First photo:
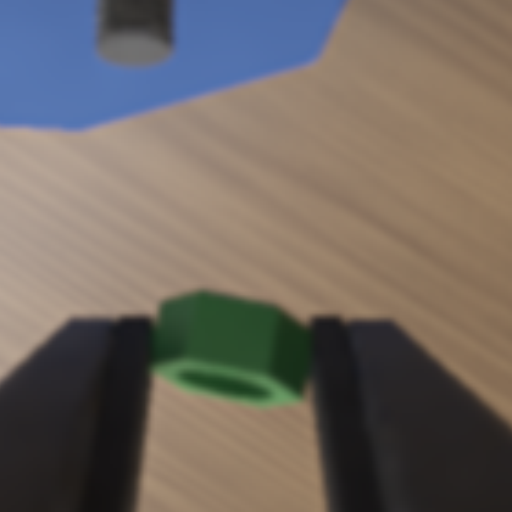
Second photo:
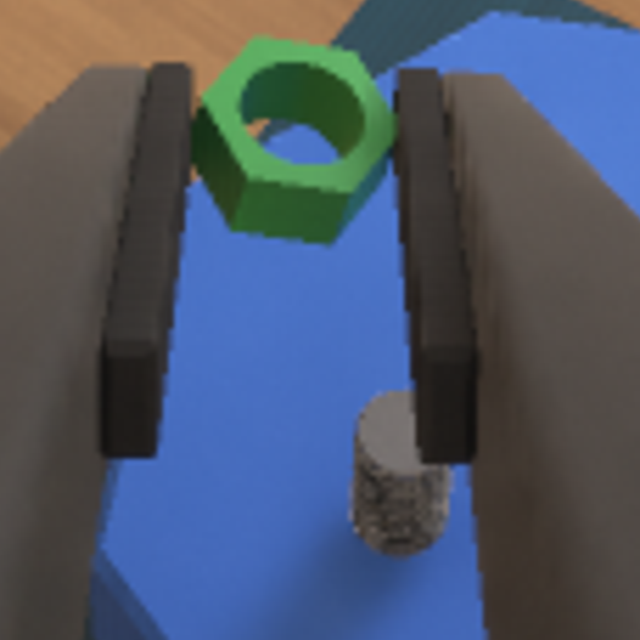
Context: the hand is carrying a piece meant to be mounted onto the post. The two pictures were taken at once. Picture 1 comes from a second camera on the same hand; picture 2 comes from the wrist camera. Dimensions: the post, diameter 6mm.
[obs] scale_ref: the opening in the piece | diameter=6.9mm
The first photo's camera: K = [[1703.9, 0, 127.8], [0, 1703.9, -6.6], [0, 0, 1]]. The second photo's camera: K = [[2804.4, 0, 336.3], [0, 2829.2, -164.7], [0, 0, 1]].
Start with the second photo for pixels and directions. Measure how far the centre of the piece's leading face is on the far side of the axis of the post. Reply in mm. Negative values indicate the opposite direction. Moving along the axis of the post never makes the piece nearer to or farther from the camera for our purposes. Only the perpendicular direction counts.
5.3

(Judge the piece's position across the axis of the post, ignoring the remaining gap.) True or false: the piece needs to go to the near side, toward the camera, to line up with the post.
True

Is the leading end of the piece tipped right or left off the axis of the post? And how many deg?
11° left

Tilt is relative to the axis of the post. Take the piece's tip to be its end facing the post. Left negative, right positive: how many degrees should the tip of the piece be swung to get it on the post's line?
11°
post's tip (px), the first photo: x=134, y=52
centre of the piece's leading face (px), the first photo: x=238, y=313
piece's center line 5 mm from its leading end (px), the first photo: x=224, y=383
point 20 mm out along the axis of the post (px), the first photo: x=128, y=326
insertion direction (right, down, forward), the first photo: [0.02, -0.89, 0.45]
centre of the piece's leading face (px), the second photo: x=283, y=170
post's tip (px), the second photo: x=405, y=430
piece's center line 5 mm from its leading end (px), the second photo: x=302, y=113
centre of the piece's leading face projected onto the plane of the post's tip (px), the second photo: x=280, y=347
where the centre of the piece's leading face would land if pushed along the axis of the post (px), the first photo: x=236, y=82
